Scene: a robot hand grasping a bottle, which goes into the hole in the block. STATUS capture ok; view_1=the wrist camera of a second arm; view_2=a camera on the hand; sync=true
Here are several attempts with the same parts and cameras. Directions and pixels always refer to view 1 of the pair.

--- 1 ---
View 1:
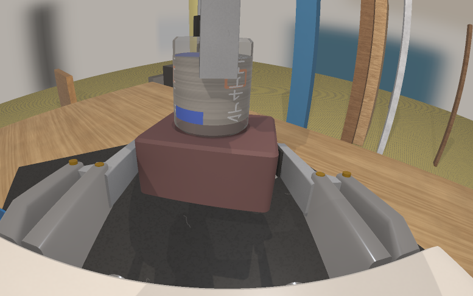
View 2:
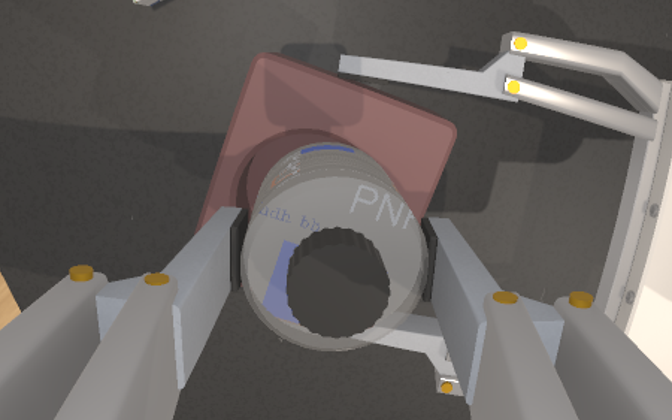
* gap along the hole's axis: 0.26 cm

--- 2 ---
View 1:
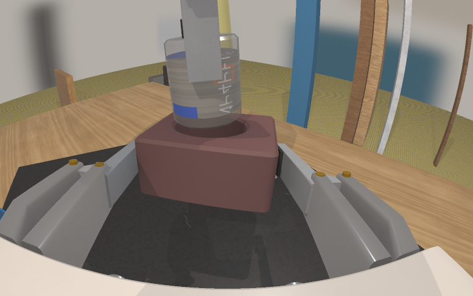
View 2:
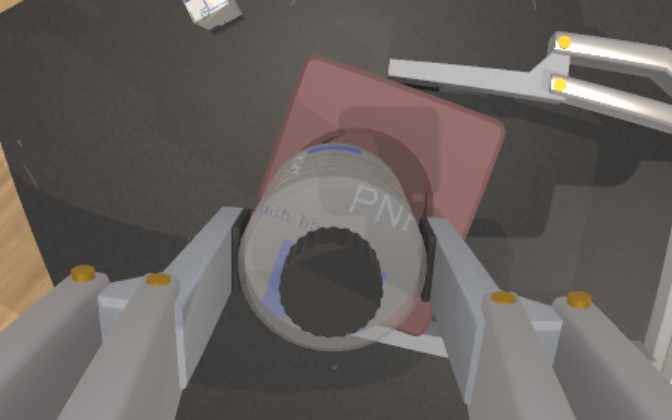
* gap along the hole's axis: 0.41 cm

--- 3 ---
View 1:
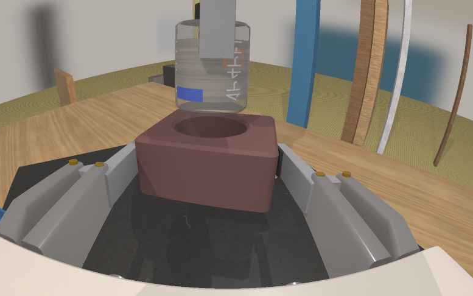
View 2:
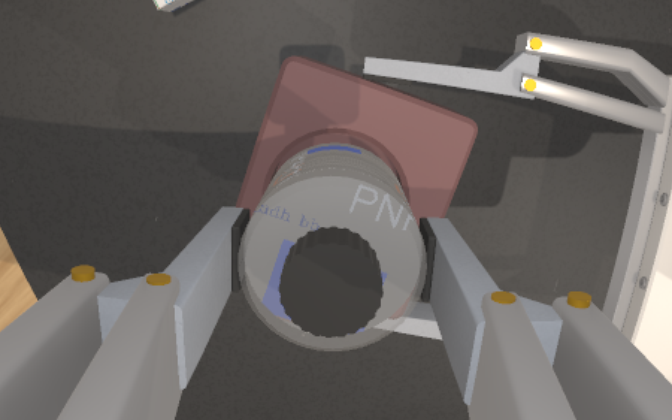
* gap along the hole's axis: 1.17 cm

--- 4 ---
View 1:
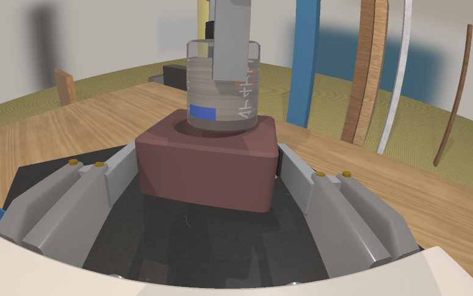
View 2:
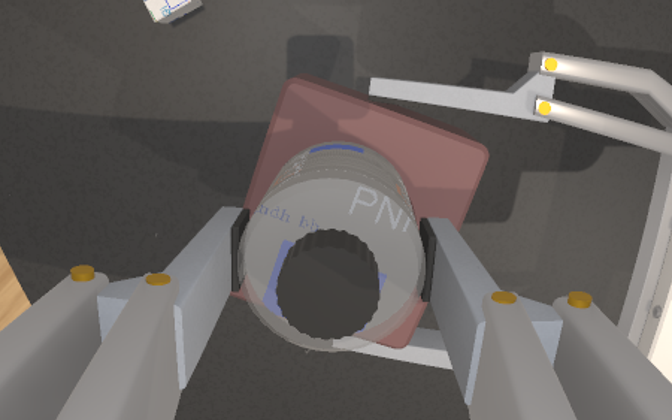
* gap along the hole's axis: 0.06 cm
